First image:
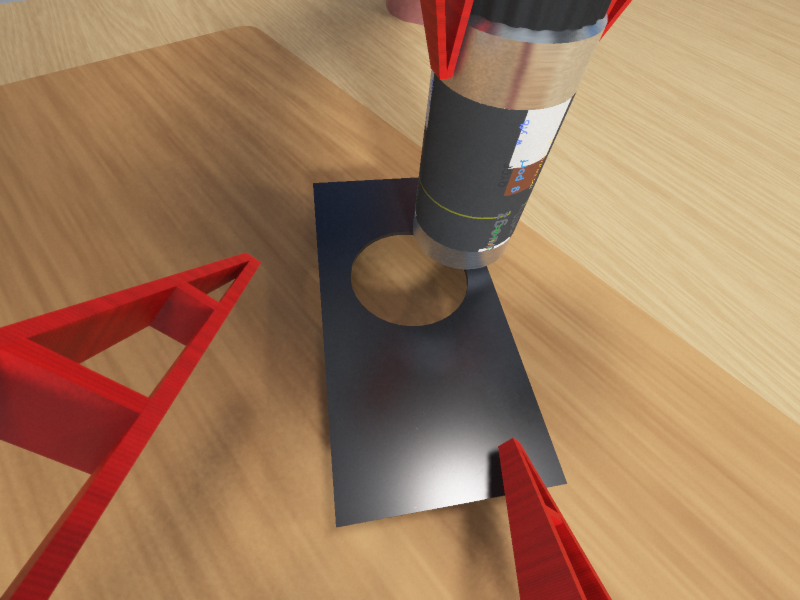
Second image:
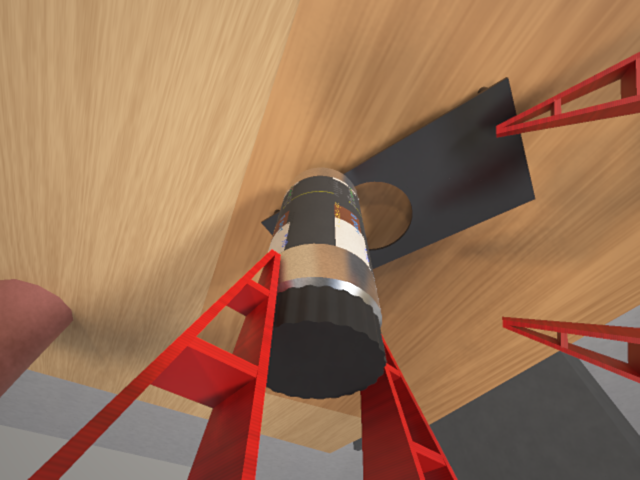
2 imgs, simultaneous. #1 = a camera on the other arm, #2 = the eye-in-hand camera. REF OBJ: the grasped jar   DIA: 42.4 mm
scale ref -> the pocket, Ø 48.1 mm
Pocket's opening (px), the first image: [409, 274]
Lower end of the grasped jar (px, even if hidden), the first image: [459, 234]
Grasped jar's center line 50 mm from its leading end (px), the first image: [487, 132]
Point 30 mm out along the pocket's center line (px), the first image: [417, 222]
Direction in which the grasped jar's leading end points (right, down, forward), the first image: [-0.05, 0.54, 0.84]
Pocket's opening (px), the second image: [371, 219]
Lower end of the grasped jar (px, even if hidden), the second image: [321, 201]
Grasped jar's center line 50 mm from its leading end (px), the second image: [319, 255]
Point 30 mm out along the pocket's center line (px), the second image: [378, 248]
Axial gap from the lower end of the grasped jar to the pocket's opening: 1 mm
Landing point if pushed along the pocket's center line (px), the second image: [321, 201]
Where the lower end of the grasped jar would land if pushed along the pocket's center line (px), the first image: [459, 234]
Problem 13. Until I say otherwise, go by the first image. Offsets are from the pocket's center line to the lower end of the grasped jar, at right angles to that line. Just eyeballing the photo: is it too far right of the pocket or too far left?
It's too far right.
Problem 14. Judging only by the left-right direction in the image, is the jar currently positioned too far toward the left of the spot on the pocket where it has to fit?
No
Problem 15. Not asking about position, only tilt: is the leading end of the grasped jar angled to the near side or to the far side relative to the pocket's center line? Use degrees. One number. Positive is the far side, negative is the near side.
1
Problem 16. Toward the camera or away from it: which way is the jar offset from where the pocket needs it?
Away
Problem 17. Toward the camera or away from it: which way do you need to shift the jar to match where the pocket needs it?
Toward
